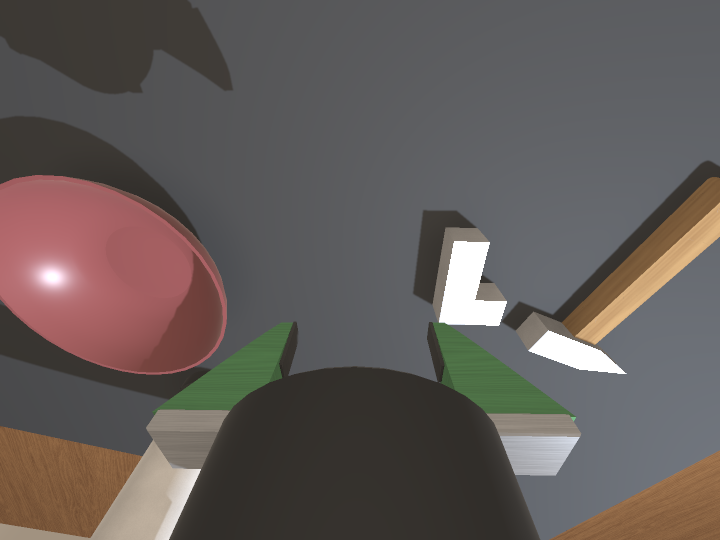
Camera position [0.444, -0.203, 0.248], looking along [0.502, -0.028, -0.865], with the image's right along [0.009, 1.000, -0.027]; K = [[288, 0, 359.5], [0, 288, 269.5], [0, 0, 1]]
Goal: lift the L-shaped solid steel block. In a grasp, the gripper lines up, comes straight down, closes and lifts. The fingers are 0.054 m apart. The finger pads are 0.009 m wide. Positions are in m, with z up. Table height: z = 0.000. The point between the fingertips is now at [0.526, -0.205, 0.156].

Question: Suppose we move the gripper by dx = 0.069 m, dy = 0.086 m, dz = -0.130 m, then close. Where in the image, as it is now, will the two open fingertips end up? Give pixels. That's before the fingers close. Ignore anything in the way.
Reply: [429, 291] and [488, 291]

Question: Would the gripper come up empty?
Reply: No.
